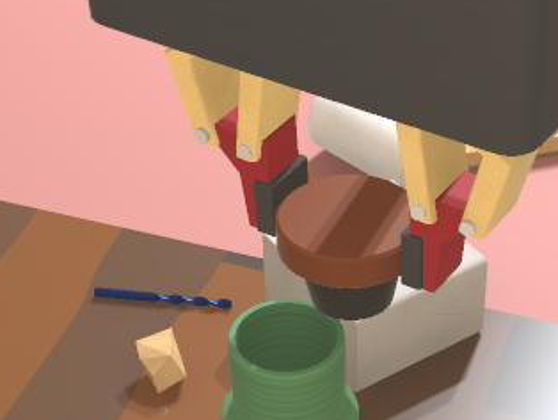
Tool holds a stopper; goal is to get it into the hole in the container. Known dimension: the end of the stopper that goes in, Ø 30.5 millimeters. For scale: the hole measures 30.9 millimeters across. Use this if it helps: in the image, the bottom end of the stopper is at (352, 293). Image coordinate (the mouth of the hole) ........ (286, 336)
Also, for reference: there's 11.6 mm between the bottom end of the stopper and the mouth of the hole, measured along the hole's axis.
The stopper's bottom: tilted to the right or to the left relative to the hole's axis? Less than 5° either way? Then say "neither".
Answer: neither

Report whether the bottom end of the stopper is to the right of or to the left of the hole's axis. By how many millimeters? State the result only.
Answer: Right, 20 mm

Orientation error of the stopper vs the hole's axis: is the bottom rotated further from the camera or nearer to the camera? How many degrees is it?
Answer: Nearer, 2°

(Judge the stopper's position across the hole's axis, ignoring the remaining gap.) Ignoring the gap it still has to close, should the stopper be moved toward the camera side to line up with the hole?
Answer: Yes

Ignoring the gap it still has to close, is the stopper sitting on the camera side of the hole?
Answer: No

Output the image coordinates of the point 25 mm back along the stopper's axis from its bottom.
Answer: (349, 225)

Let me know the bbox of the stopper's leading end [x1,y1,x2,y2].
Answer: [310, 268, 394, 320]

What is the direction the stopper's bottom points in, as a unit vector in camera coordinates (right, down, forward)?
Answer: [-0.01, 0.71, 0.70]

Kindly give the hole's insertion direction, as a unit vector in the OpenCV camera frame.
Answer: [-0.03, 0.68, 0.73]

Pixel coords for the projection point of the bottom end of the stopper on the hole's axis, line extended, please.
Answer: (285, 307)

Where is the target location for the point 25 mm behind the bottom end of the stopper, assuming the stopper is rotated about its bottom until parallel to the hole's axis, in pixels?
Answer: (351, 227)

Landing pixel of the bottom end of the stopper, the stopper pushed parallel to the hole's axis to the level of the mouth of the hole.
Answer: (352, 322)

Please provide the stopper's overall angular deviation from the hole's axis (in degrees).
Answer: 3°
